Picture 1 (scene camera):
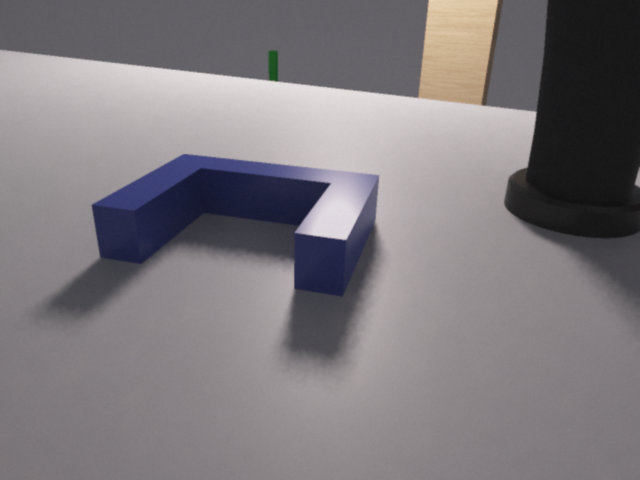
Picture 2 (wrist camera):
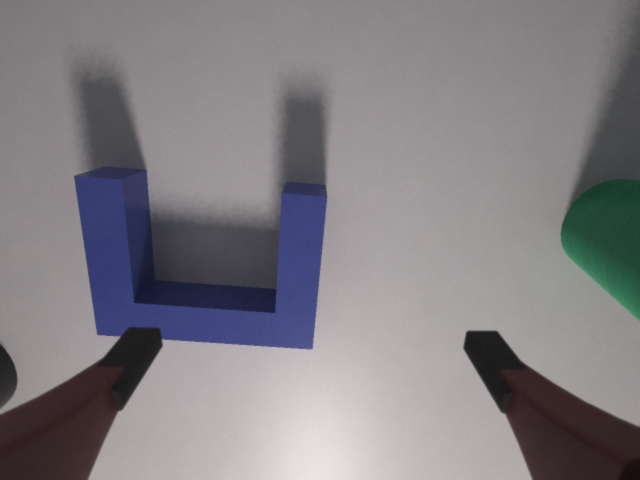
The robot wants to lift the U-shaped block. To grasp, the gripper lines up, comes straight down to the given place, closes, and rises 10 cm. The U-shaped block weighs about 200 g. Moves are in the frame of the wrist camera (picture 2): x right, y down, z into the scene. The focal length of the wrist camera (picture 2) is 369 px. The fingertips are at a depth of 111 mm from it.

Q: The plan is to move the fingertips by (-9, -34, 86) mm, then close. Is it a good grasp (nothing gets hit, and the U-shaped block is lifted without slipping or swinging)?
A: No

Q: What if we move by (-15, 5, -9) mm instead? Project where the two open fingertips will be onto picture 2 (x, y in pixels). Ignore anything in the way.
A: (94, 363) and (423, 365)

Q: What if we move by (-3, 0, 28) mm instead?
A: (185, 317) and (426, 319)

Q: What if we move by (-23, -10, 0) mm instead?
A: (84, 303) and (386, 306)

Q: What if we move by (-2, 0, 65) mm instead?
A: (216, 301) and (406, 303)
